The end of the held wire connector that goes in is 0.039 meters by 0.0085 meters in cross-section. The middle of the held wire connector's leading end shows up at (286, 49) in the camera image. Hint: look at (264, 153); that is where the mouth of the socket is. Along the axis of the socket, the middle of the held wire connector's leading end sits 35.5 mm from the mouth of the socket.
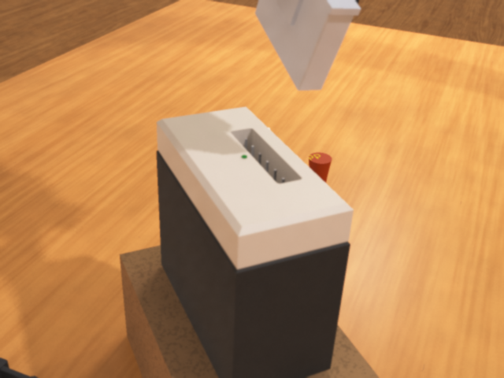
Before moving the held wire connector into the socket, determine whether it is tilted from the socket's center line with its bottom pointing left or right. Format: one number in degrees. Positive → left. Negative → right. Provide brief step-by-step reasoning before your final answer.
Bottom at (286, 49)
10 mm back along its center line: (296, 23)
If it were straight, that would be at (288, 18)
The difference has a component of 7.4 px right
At about 3.25 px/mm, that's 7.4 / 3.25 = 2.3 mm
Its top leans asin(2.3 / 10) = 13° that way, so its bottom points left
So: 13
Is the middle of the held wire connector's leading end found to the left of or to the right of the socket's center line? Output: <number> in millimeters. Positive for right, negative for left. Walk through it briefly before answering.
Bottom at (286, 49), socket at (264, 153)
Gap along the axis ≈ 35.5 mm
Pushed straight in, it lands at (278, 148)
Its miss has a component of 14.6 px right
Scale that way ≈ 2.89 px/mm
Offset = 14.6 / 2.89 = 5.1 mm
So: 5.1
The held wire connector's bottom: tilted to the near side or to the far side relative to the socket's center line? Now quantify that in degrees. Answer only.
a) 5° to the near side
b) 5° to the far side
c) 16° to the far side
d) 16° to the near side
c
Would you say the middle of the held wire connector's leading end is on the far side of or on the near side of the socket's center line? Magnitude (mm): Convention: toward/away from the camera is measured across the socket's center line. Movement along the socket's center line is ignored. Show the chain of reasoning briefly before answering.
Bottom at (286, 49), socket at (264, 153)
Gap along the axis ≈ 35.5 mm
Pushed straight in, it lands at (278, 148)
Its miss has a component of 5.8 px to the far side
Scale that way ≈ 1.36 px/mm
Offset = 5.8 / 1.36 = 4.3 mm
So: far side, 4.3 mm
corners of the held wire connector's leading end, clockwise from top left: (253, 13), (276, 13), (322, 90), (297, 91)
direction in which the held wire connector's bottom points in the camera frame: [-0.25, 0.64, 0.73]
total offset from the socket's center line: 6.6 mm
